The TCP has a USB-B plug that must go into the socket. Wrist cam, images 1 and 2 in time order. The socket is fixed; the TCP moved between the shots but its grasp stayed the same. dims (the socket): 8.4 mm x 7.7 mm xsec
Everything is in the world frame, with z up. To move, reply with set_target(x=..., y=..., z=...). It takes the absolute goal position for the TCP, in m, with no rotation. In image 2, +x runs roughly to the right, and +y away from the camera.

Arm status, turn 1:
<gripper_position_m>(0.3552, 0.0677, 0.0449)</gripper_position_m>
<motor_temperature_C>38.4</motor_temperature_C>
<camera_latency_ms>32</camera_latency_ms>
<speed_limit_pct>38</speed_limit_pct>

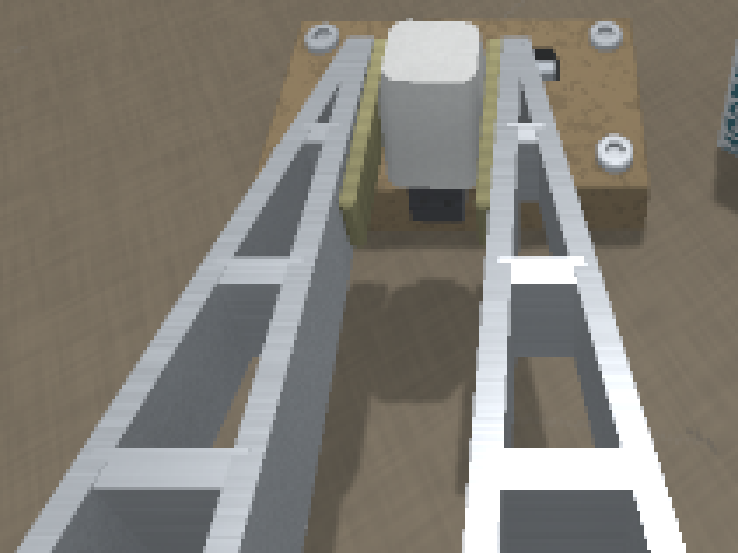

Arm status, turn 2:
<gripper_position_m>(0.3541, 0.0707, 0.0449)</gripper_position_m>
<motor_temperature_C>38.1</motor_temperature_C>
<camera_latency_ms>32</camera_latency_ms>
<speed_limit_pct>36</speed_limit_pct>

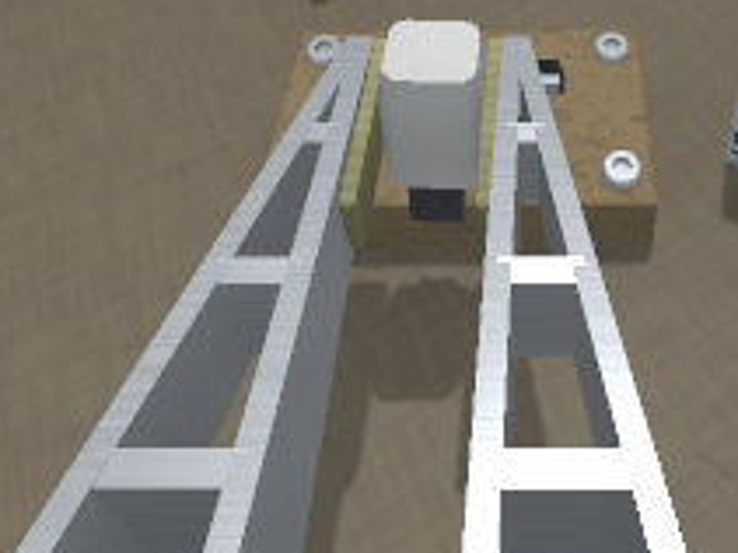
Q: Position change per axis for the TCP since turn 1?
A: (-0.0011, 0.0030, 0.0000)
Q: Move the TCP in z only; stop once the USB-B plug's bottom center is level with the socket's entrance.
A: set_target(x=0.3541, y=0.0707, z=0.0374)
